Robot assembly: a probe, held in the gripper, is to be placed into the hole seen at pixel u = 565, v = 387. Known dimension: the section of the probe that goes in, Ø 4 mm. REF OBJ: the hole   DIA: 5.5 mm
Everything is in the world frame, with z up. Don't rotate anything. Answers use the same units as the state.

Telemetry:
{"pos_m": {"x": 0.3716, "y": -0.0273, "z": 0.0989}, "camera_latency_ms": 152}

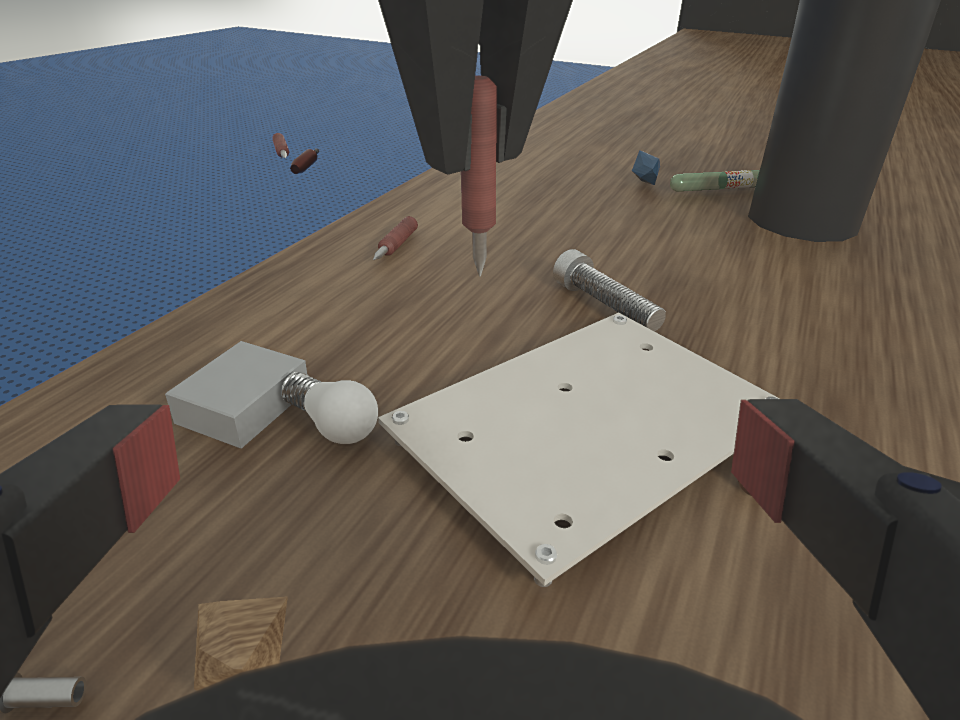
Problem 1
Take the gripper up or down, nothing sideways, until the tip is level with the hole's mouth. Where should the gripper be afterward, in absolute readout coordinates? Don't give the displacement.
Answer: {"x": 0.3716, "y": -0.0273, "z": 0.0421}
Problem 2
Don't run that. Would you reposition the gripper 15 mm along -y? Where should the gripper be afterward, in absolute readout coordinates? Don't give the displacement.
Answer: {"x": 0.3716, "y": -0.0423, "z": 0.0989}
